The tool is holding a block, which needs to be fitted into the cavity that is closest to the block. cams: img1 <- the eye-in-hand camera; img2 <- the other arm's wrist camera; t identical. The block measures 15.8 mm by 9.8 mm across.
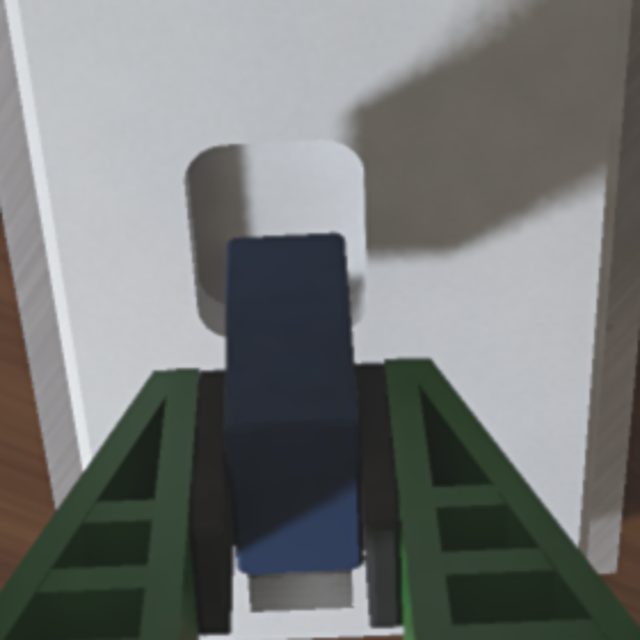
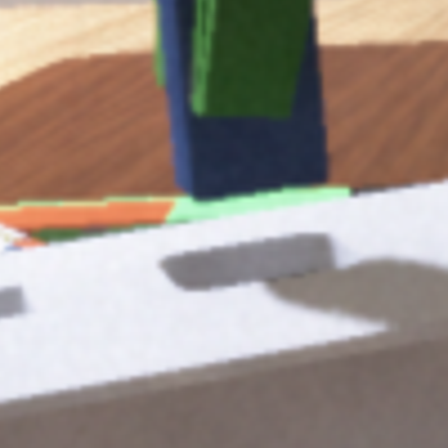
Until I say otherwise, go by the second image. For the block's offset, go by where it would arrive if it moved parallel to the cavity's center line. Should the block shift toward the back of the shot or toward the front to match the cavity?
Toward the back
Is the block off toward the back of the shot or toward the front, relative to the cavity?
Toward the front
